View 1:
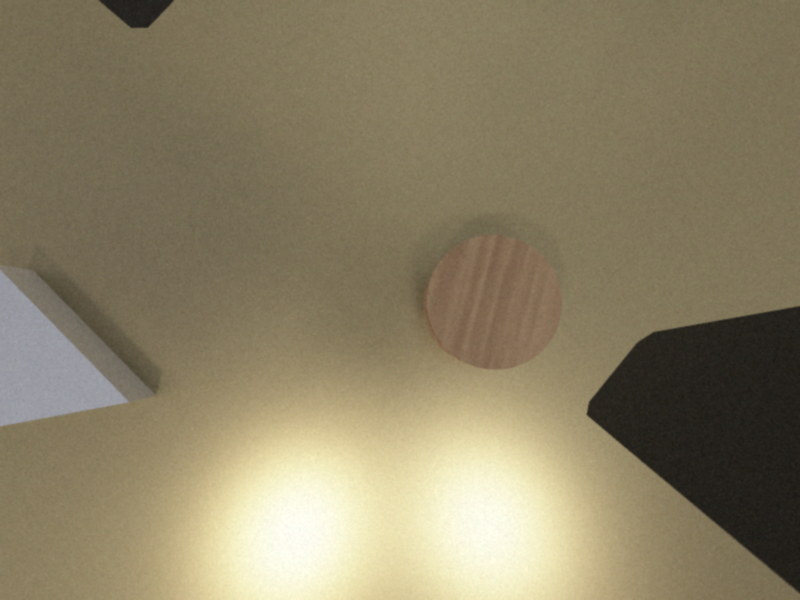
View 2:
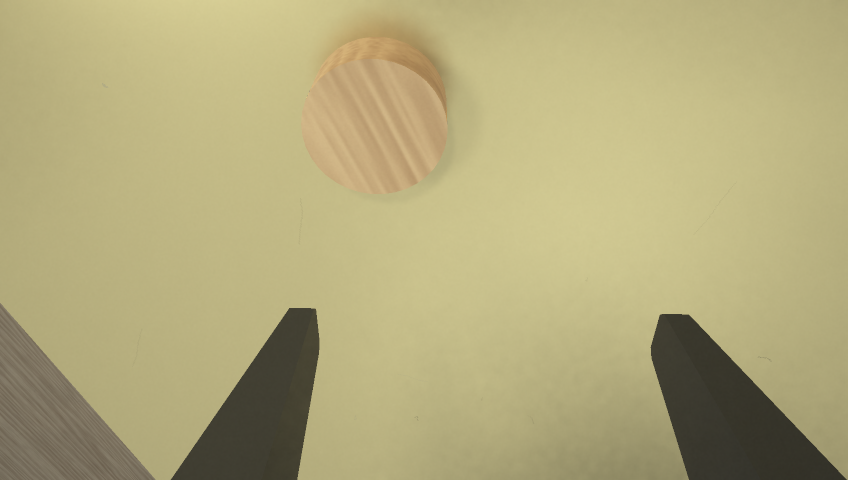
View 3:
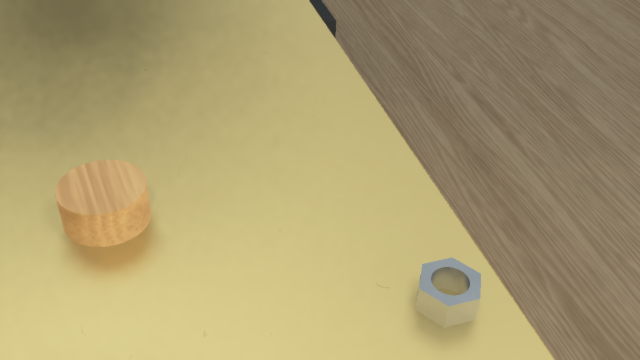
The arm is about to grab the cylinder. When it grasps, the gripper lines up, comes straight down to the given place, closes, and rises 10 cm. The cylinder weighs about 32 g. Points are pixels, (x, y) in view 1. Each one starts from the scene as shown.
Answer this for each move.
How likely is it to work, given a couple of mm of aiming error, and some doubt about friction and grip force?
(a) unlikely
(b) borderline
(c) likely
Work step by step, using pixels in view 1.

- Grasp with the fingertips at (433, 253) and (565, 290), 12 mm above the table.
Way in: clear.
The fingers overlap it by 13 mm from their tips.
Width at the pads: 49 mm
Once gripped, the pads press on it about 15° from head-on.
Weight: about 32 g
Center of mass: (488, 303), 14 mm horizontally from the middle of where it's gripped
The pads can hold that.
Answer: c

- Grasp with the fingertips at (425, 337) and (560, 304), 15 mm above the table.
Way in: clear.
The fingers overlap it by 10 mm from their tips.
Width at the pads: 51 mm
Once gripped, the pads press on it about 5° from head-on.
Weight: about 32 g
Center of mass: (488, 303), 7 mm horizontally from the middle of where it's gripped
The pads can hold that.
Answer: c

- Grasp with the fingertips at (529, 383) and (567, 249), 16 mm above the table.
Way in: clear.
The fingers overlap it by 8 mm from their tips.
They only catch its edge, so the first finger pushes it aside.
Answer: a

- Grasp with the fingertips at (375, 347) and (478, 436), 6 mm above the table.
Way in: clear.
Between the pads: nothing. They close 14 mm to the side of it.
Answer: a

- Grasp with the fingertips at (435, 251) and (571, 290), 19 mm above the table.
Way in: clear.
The fingers overlap it by 6 mm from their tips.
Width at the pads: 49 mm
Once gripped, the pads press on it about 15° from head-on.
Weight: about 32 g
Center of mass: (488, 303), 14 mm horizontally from the middle of where it's gripped
The pads can hold that.
Answer: c

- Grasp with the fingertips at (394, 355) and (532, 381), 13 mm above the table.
Way in: clear.
The fingers overlap it by 12 mm from their tips.
They only catch its edge, so the first finger pushes it aside.
Answer: a
